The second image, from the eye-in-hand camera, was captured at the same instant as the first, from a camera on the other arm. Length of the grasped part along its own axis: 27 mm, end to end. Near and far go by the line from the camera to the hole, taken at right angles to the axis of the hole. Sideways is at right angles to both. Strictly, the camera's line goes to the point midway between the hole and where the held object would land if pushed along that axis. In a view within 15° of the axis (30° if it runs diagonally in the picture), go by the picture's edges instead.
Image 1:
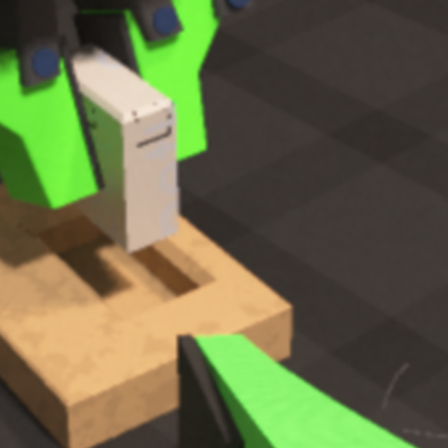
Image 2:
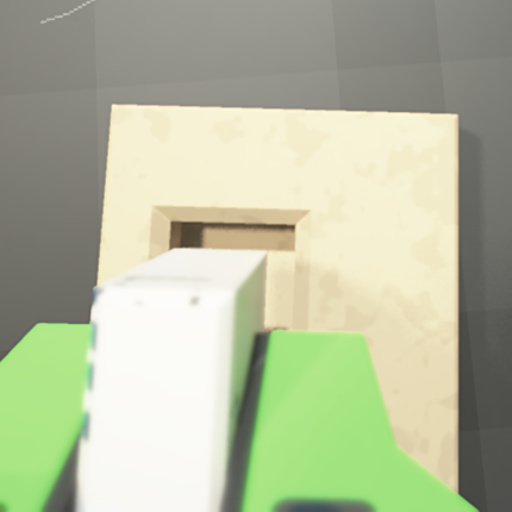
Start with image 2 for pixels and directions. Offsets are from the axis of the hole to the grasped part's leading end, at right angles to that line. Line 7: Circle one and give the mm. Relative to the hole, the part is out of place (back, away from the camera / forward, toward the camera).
Forward, toward the camera, 1.0 mm
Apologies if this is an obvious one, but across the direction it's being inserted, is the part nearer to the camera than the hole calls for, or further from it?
nearer
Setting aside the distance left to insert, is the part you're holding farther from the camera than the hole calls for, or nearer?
Nearer
